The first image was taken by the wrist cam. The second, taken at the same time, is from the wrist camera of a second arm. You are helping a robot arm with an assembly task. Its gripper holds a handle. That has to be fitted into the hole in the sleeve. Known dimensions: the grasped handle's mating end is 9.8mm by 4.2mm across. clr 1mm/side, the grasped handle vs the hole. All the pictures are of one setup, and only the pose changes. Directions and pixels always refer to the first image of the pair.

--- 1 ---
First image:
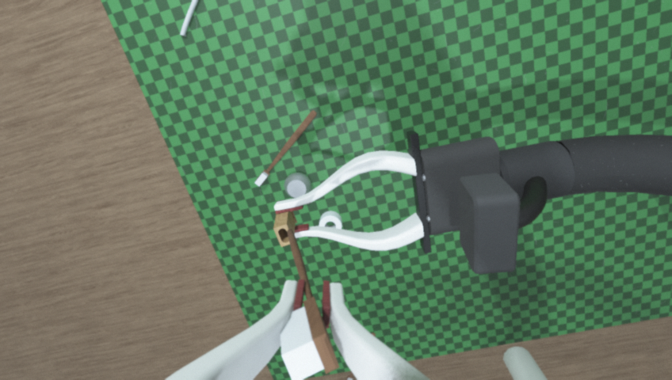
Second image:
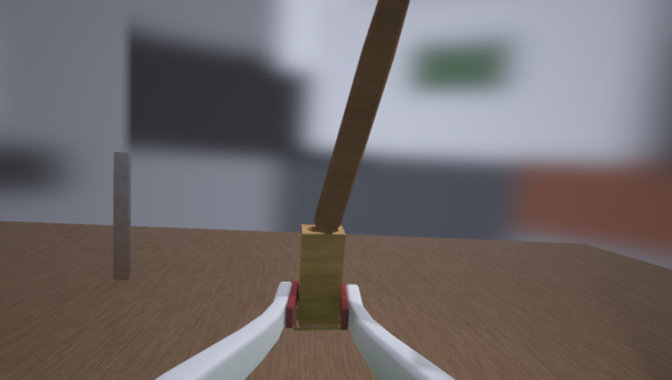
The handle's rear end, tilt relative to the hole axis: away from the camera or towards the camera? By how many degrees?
14° towards
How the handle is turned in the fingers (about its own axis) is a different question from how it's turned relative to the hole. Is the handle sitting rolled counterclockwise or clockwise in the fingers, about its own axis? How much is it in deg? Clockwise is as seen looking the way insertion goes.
24° counterclockwise
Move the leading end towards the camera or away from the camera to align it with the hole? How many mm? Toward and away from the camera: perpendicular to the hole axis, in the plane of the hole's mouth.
2.3 mm away
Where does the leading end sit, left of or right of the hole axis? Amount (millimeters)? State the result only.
5.0 mm right
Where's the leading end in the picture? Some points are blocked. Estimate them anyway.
[291, 234]
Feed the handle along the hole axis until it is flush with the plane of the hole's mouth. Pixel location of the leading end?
[291, 233]

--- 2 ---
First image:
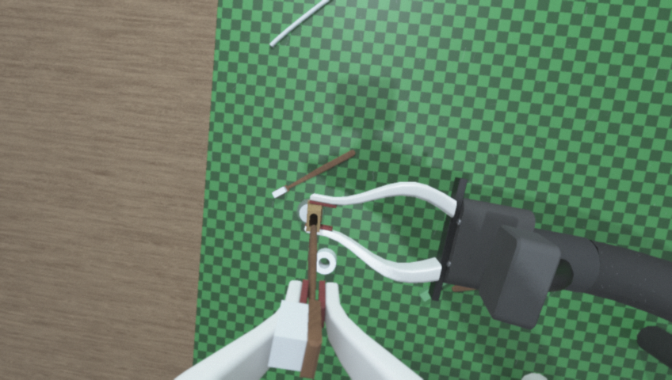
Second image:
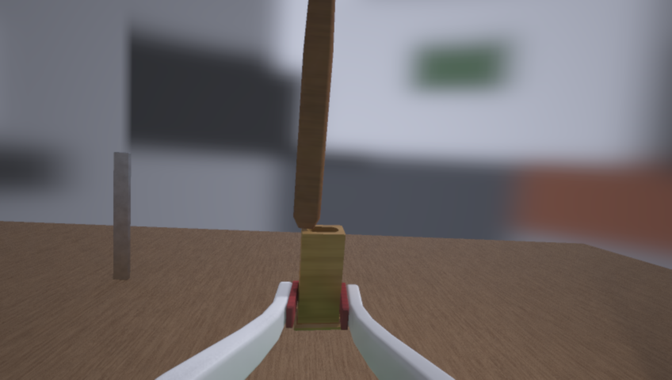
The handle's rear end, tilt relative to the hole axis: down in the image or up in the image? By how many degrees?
1° up
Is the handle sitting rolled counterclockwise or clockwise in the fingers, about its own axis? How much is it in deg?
8° clockwise
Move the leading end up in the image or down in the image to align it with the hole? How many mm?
6.4 mm up
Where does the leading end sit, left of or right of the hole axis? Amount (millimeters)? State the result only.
0.2 mm left
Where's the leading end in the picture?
[313, 230]
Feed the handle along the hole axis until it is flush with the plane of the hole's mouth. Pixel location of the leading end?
[313, 230]

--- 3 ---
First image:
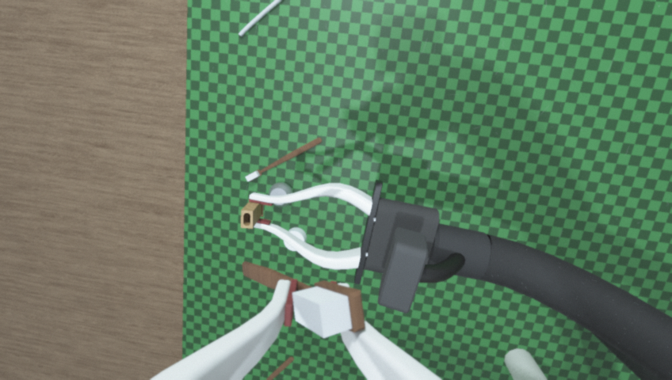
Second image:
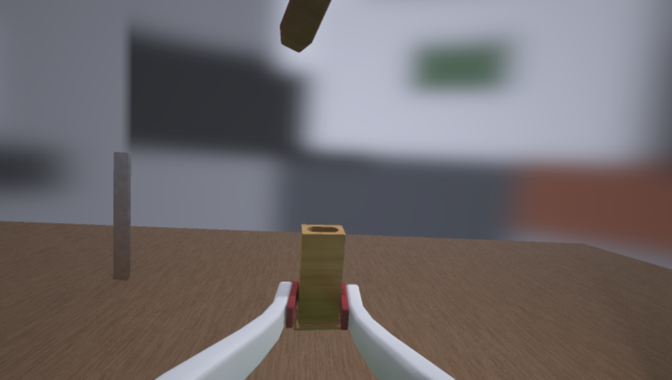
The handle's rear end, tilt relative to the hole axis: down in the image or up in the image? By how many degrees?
19° up
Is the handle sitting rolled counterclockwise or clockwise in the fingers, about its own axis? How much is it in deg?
12° counterclockwise
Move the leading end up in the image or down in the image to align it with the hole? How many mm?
15.2 mm up
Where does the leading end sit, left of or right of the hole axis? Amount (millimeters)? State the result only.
12.4 mm right
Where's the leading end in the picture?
[244, 268]
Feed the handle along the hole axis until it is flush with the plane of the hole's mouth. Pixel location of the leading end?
[262, 236]
